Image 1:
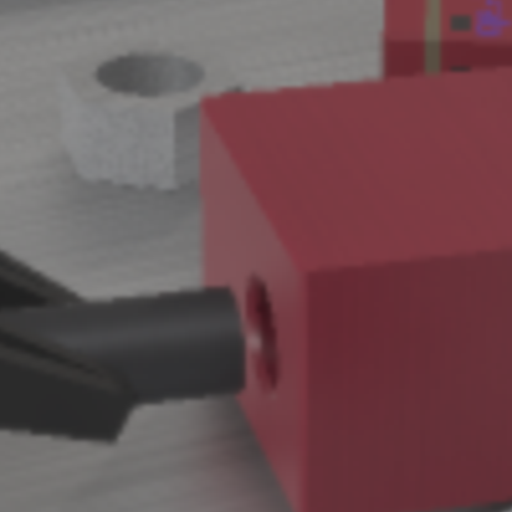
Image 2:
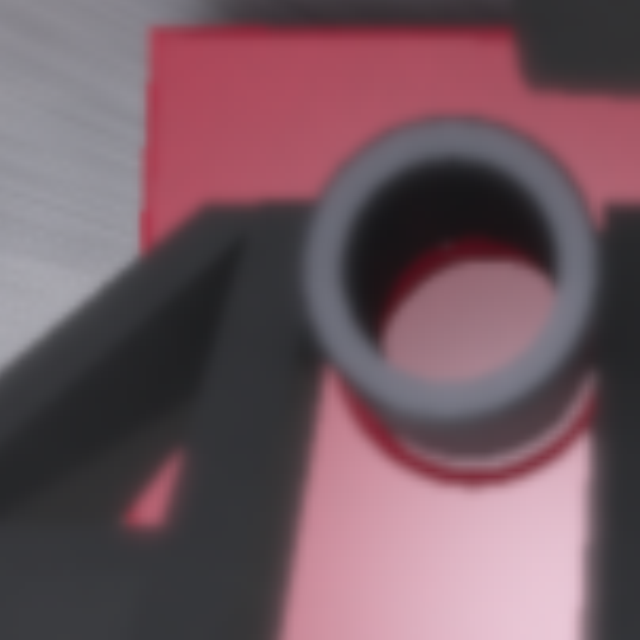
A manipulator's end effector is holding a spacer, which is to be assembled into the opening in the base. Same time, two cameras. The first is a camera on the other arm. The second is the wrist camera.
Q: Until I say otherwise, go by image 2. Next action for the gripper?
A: It's lined up and straight, so guide it straight in.
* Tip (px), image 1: (233, 339)
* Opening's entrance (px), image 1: (262, 335)
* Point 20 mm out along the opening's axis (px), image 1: (10, 366)
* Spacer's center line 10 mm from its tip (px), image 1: (108, 354)
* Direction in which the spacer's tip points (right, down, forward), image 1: [0.94, -0.13, 0.30]
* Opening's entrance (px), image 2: (476, 337)
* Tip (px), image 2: (473, 332)
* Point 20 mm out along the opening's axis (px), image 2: (459, 290)
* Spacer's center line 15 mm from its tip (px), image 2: (461, 298)
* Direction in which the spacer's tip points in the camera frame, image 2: [-0.05, 0.28, 0.96]
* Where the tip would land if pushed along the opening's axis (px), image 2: (475, 337)
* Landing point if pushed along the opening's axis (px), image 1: (262, 336)
